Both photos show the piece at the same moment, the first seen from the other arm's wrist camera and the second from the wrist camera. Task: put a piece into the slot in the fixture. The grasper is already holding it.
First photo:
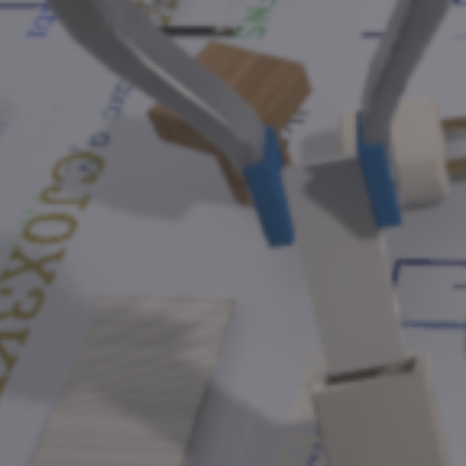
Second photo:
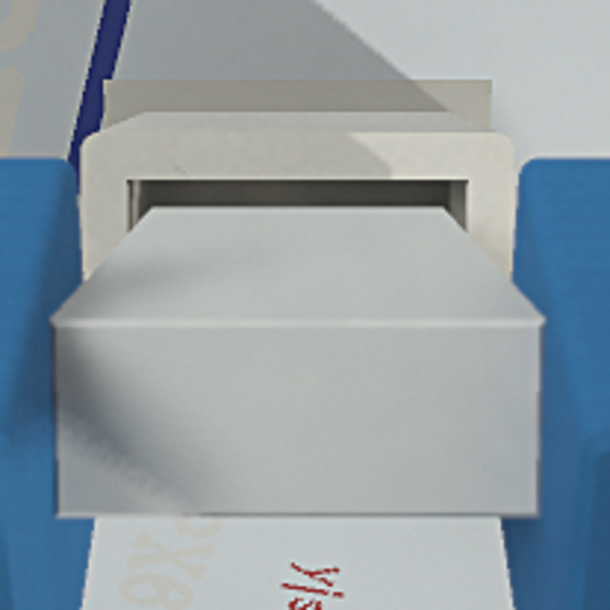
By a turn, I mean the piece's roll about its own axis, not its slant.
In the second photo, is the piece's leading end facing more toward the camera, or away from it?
away
